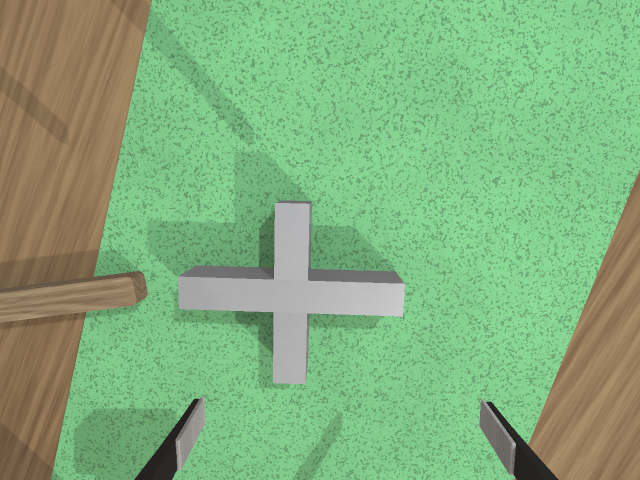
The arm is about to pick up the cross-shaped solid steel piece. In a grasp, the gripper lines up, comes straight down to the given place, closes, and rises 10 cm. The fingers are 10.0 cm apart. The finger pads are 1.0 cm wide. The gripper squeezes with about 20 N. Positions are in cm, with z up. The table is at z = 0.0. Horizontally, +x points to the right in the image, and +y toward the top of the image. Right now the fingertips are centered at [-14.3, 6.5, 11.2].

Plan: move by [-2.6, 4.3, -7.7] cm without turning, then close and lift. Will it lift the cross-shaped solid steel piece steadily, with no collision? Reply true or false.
false

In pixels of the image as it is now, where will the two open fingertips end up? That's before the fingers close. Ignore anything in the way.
[198, 256] and [382, 256]

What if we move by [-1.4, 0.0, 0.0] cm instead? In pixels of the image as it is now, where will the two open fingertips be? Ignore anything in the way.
[167, 409] and [440, 412]

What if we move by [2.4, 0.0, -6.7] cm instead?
[287, 339] and [477, 340]
